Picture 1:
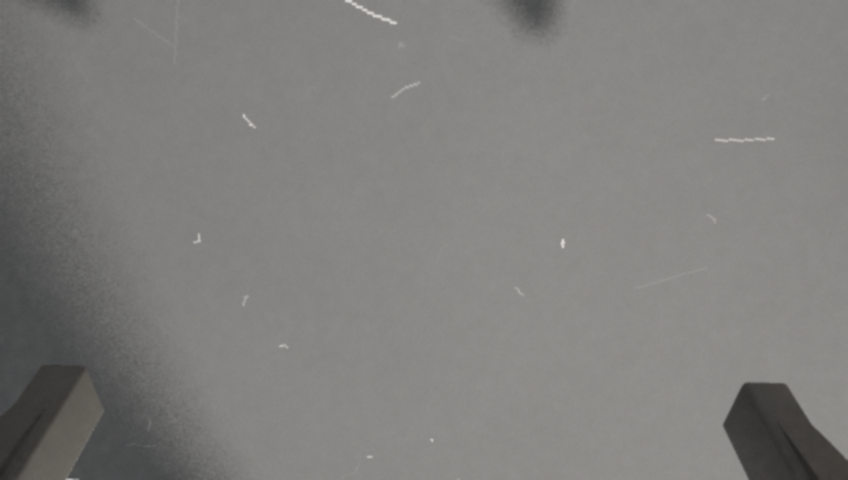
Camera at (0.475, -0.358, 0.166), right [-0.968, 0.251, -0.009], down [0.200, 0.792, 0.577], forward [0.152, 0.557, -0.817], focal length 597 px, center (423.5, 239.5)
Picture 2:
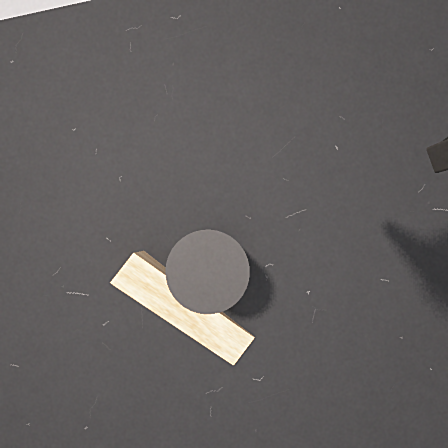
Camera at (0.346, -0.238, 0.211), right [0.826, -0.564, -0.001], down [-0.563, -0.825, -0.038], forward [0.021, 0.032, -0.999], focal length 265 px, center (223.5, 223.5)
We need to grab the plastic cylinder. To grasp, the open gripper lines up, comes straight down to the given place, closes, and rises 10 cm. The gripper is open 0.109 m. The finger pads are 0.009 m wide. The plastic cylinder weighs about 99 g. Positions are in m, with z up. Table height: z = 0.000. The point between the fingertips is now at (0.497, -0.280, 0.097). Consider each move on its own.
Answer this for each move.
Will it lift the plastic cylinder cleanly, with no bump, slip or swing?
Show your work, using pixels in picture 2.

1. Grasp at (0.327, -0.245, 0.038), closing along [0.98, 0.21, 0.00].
Open fingertips: (147, 320) and (263, 199)
Their height above the table: 0.038 m
Way in: clear.
The fingers overlap it by 0.038 m from their tips.
Width at the pads: 0.042 m
Once gripped, the pads press on it head-on.
Weight: about 99 g
Center of mass: (211, 263), 0.004 m horizontally from the middle of where it's gripped
The pads can hold that.
Answer: Yes

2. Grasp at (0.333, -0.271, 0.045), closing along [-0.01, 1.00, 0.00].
Open fingertips: (187, 218) and (287, 362)
Their height above the table: 0.045 m
Way in: clear.
The fingers overlap it by 0.032 m from their tips.
Width at the pads: 0.042 m
Once gripped, the pads press on it head-on.
Weight: about 99 g
Center of mass: (211, 263), 0.004 m horizontally from the middle of where it's gripped
The pads can hold that.
Answer: Yes

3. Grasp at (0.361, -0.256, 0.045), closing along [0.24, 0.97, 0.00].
Open fingertips: (229, 163) and (291, 326)
Their height above the table: 0.045 m
Way in: clear.
Between the pads: nothing. They close 0.008 m to the side of it.
Answer: No

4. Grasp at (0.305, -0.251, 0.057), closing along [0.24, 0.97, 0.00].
Open fingertips: (145, 203) and (211, 381)
Their height above the table: 0.057 m
Way in: clear.
The fingers overlap it by 0.020 m from their tips.
They only catch its edge, so the first finger pushes it aside.
Answer: No

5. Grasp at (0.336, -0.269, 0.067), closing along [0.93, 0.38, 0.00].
Open fingertips: (184, 378) and (295, 208)
Their height above the table: 0.067 m
Way in: clear.
The fingers overlap it by 0.009 m from their tips.
They meet a corner or a slope.
That's too steep for friction to hold.
Answer: No

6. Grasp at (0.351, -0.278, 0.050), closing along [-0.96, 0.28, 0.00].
Open fingertips: (182, 312) and (353, 255)
Their height above the table: 0.050 m
Way in: clear.
The fingers overlap it by 0.027 m from their tips.
They only catch its edge, so the first finger pushes it aside.
Answer: No
